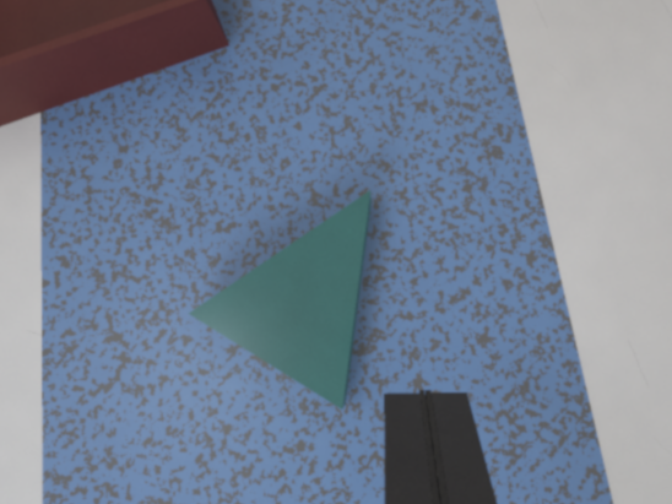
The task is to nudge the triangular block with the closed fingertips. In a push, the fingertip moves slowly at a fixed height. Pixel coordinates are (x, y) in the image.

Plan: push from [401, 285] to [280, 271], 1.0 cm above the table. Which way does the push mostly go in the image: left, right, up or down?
left

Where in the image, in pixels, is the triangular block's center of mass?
[304, 302]

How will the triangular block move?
It slides, and turns counterclockwise by about 25° (seen from above).
